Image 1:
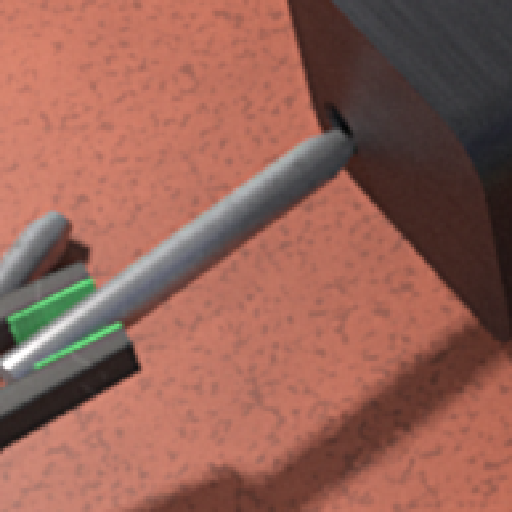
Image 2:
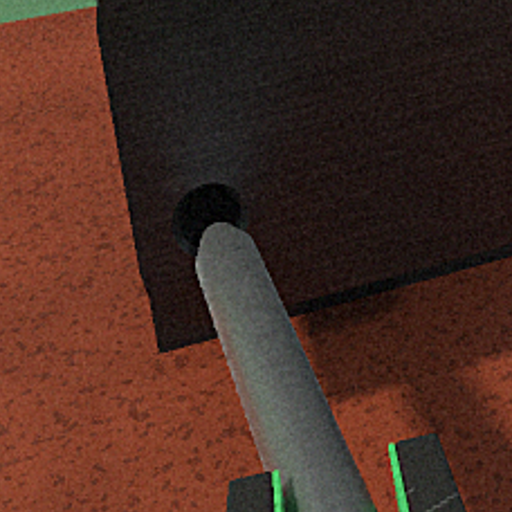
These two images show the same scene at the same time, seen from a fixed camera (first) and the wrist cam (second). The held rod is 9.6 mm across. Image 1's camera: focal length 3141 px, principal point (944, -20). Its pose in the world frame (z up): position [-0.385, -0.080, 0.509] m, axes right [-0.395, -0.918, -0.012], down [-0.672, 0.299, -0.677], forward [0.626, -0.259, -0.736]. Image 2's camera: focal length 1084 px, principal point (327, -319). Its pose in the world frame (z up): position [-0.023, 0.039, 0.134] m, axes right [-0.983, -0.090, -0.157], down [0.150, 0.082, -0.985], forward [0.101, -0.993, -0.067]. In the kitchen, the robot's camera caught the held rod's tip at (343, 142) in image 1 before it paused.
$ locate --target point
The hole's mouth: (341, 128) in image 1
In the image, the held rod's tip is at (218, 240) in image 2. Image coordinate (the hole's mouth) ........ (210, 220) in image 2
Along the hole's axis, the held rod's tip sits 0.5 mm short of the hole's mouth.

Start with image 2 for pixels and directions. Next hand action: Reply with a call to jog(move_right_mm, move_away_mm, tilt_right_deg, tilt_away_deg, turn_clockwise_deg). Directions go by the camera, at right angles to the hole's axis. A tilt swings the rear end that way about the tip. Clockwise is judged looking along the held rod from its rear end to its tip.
jog(-0.9, -3.2, -7, 0, 0)
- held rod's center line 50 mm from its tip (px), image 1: (135, 292)
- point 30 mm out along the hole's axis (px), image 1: (206, 205)
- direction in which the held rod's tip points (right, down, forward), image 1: [0.69, -0.54, 0.48]
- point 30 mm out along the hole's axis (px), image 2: (228, 341)
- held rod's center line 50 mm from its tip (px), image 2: (309, 466)
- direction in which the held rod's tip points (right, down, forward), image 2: [-0.30, -0.02, 0.95]
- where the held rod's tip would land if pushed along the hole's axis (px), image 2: (218, 238)
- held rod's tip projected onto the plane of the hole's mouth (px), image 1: (345, 140)
